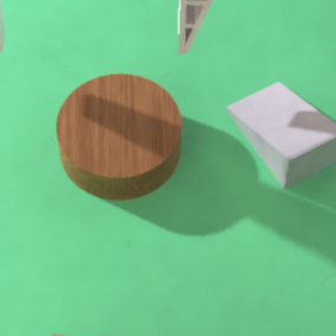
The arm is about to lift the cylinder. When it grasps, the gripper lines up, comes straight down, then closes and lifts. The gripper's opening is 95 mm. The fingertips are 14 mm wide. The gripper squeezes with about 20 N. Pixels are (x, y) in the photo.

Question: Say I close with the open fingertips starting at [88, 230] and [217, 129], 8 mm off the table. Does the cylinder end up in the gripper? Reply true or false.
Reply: false
